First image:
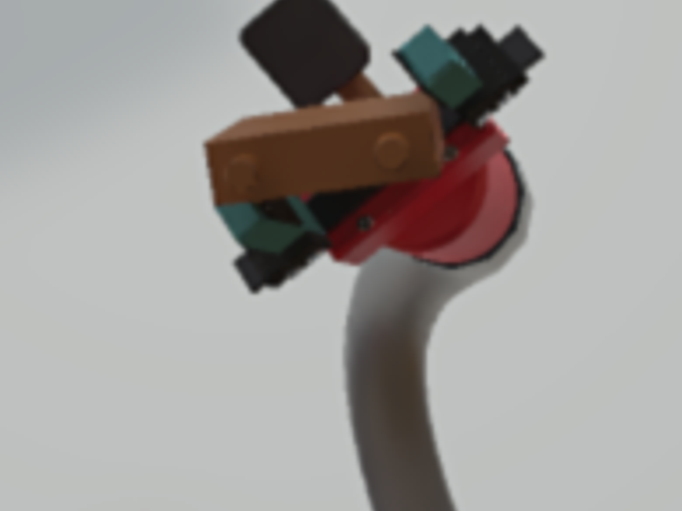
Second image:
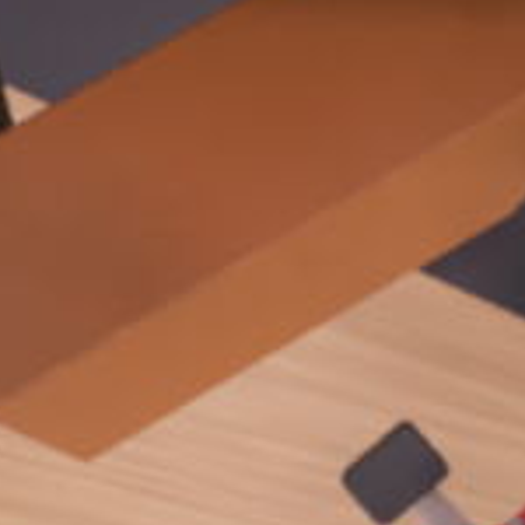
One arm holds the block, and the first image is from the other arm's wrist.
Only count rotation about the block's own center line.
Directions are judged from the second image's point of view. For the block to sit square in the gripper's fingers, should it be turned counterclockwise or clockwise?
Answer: Clockwise
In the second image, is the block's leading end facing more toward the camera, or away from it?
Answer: Away
